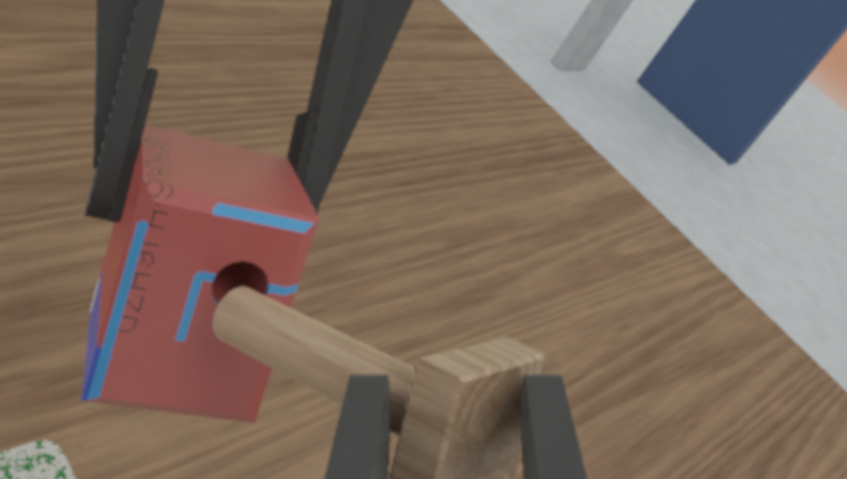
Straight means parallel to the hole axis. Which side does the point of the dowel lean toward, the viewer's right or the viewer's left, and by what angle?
The viewer's left, 34°
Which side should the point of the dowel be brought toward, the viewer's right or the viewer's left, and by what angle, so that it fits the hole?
The viewer's right, 34°
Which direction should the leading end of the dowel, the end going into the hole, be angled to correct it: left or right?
right
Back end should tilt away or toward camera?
toward
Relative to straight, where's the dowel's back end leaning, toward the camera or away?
It's leaning away from the camera.
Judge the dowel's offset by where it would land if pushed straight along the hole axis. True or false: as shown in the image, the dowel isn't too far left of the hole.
False
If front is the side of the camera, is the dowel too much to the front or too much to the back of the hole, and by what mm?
Too much to the back, 1.2 mm.
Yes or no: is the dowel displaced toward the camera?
No
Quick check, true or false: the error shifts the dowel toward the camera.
False
